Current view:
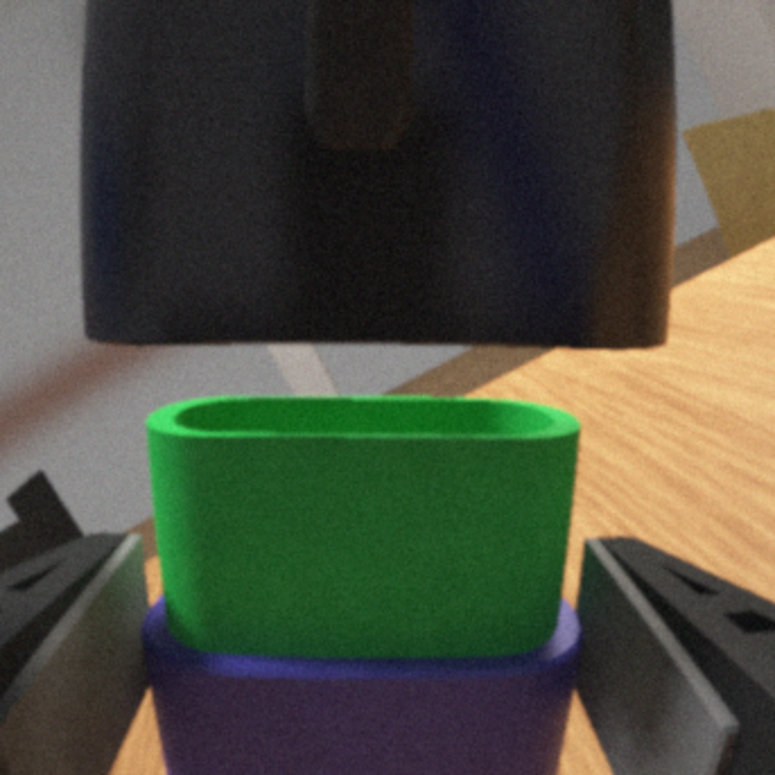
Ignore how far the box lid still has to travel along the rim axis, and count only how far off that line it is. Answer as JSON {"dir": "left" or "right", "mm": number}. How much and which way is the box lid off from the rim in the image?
{"dir": "right", "mm": 1}
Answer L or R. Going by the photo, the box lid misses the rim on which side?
R
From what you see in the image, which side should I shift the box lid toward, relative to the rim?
The left
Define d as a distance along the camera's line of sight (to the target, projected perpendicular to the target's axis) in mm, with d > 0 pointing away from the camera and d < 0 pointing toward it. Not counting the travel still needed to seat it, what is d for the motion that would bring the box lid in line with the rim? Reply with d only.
11
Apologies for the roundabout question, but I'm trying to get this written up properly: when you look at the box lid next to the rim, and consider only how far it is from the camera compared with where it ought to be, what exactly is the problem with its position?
It's too close to the camera
